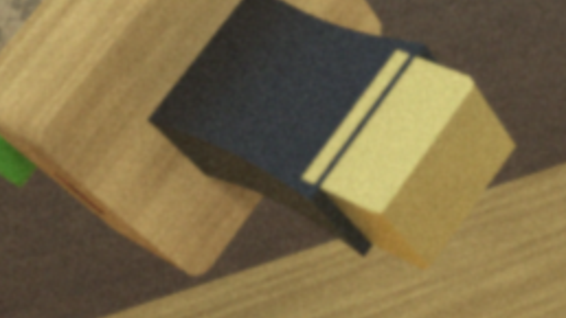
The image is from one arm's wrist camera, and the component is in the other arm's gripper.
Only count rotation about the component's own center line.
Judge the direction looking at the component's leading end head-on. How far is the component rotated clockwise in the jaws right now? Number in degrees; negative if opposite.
-17
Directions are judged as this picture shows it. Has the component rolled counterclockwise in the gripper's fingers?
yes
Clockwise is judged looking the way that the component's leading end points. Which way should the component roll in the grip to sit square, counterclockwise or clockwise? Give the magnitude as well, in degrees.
counterclockwise, 17 deg
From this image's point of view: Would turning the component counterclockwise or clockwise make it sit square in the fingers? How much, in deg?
clockwise, 17 deg
